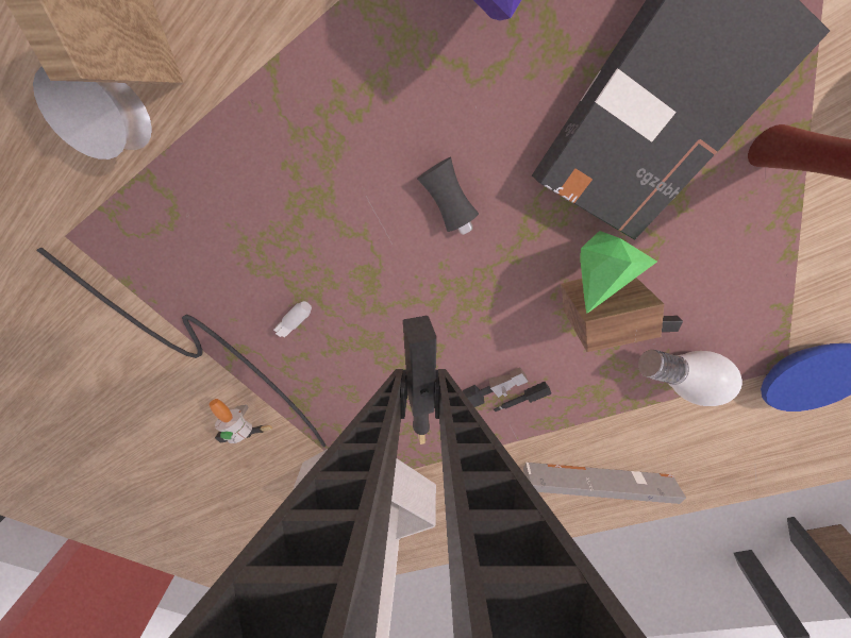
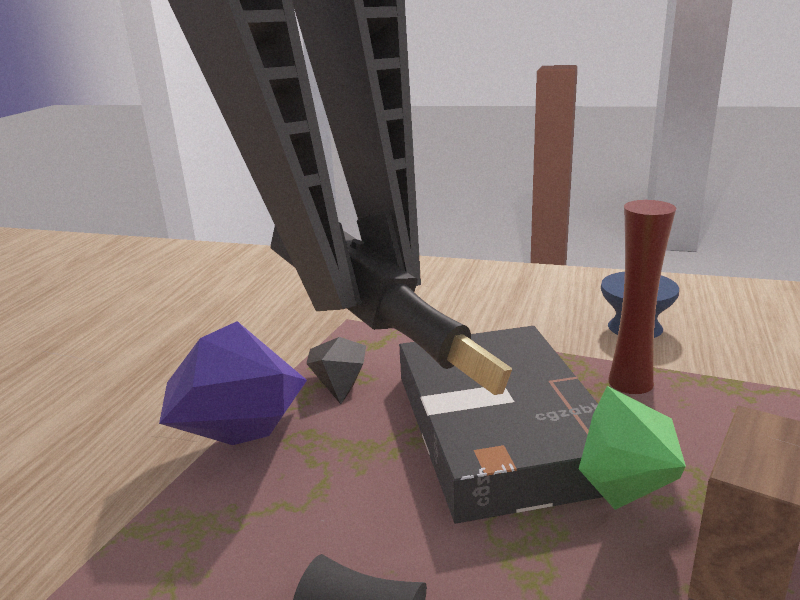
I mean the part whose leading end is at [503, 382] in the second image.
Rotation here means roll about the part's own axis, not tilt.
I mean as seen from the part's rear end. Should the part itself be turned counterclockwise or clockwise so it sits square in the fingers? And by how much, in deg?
Clockwise, 15°
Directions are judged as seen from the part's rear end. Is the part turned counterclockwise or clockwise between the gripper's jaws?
Counterclockwise
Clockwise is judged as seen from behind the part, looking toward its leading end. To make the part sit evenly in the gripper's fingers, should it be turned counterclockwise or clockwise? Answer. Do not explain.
Clockwise
